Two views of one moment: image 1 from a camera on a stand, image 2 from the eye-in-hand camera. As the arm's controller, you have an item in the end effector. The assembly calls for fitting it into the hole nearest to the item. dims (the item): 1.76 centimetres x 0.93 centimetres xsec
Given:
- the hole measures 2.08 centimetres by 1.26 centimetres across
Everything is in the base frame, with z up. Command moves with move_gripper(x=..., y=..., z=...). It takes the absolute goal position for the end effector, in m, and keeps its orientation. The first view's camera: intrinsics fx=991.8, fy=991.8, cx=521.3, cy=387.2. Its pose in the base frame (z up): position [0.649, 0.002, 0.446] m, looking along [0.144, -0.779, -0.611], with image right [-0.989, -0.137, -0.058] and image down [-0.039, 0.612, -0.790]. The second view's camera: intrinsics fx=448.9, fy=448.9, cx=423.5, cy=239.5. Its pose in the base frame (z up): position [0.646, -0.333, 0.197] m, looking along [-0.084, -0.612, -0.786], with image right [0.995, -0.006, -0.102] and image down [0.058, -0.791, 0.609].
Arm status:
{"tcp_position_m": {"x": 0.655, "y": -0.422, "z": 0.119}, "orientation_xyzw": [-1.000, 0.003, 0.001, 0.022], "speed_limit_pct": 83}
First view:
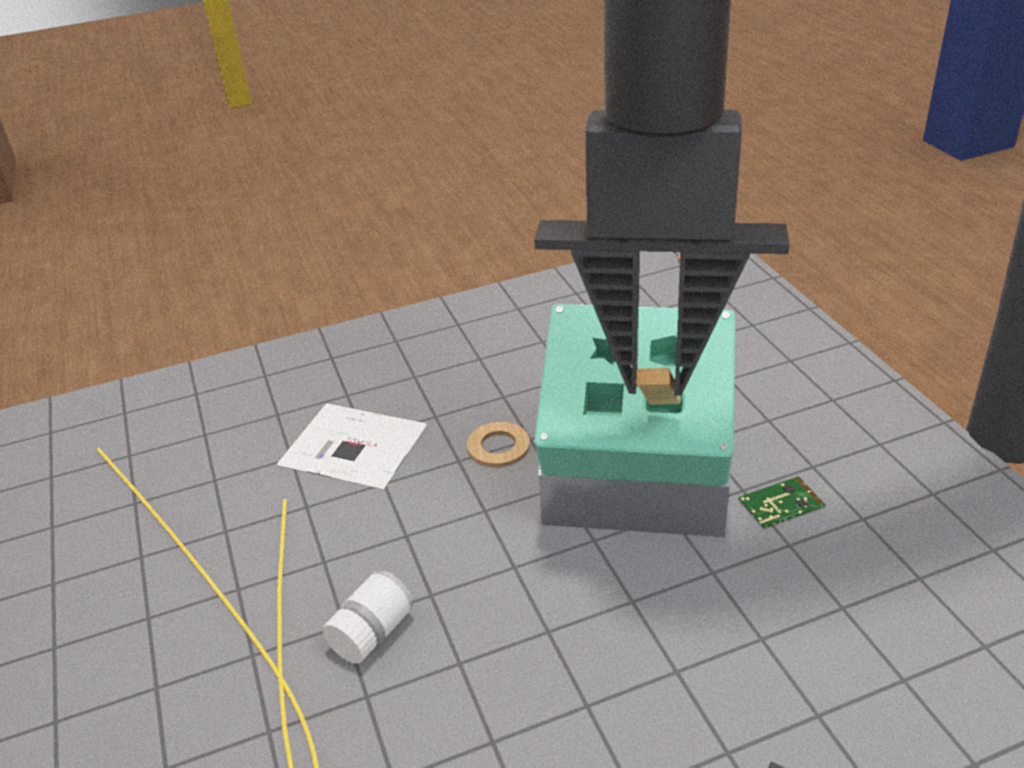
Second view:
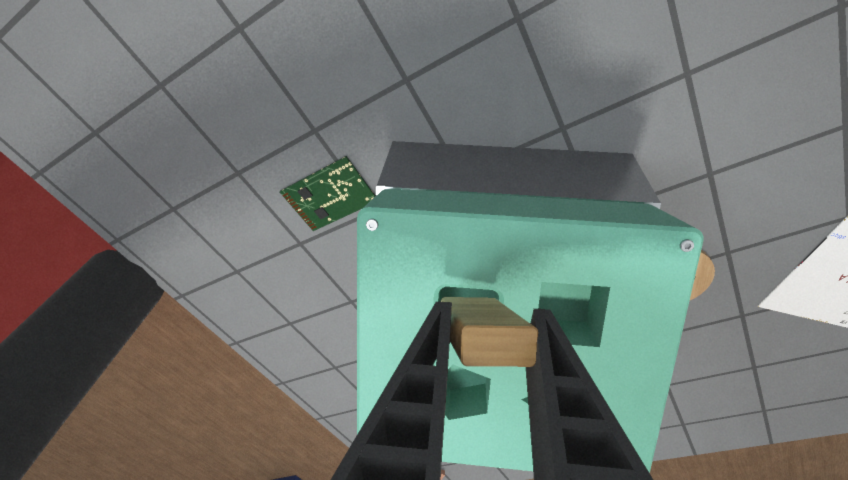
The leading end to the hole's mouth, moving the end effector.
move_gripper(x=0.655, y=-0.433, z=0.106)
